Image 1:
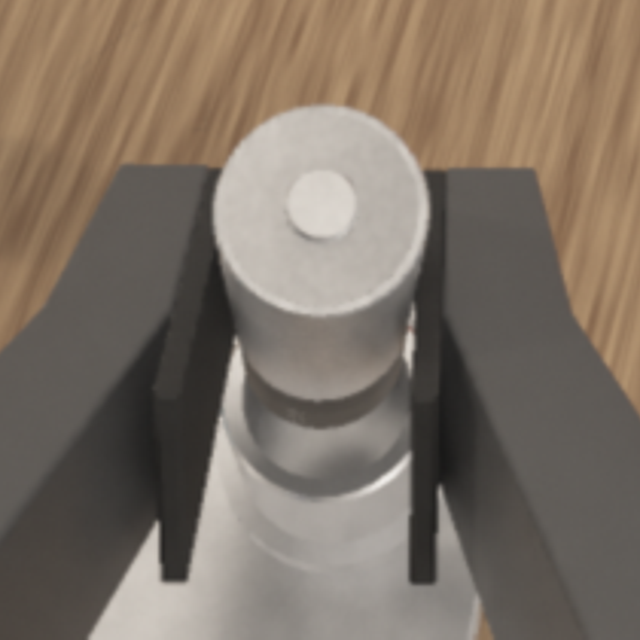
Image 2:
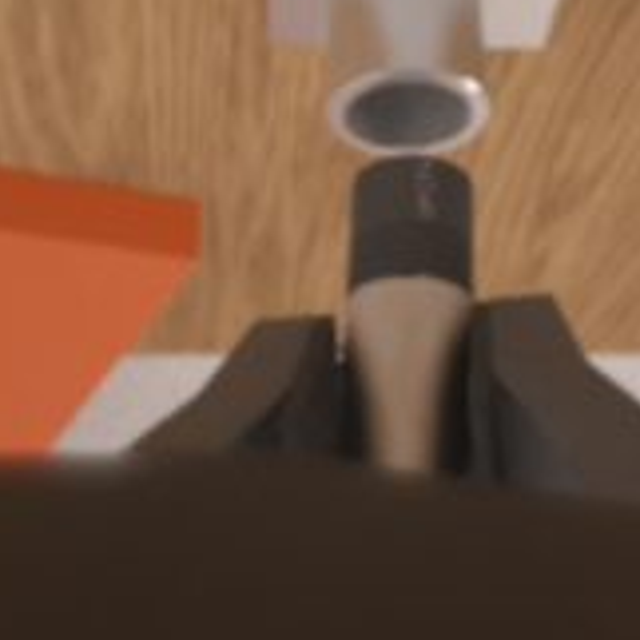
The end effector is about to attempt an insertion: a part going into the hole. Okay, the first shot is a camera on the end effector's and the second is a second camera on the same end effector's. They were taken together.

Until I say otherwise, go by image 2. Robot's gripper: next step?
Swing the part's back end 4 degrees to the right and 6 degrees further from the camera, pivoting on its tip. Move the part 1.8 mm nearer to the camera. Then guide it straight in.
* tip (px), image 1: (323, 345)
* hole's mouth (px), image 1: (326, 391)
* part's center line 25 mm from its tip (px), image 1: (322, 286)
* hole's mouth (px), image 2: (408, 116)
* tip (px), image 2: (413, 186)
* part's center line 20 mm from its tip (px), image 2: (409, 340)
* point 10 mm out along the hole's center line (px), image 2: (412, 191)
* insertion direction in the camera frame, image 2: [-0.09, -0.87, 0.49]
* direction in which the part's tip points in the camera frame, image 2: [-0.03, -0.82, 0.57]
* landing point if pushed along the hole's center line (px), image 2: (410, 124)
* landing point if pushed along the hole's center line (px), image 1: (327, 372)

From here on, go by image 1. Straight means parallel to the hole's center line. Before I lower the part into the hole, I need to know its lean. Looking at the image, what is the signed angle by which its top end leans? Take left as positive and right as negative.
-2°

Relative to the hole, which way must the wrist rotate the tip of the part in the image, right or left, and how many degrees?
Right, 2 degrees
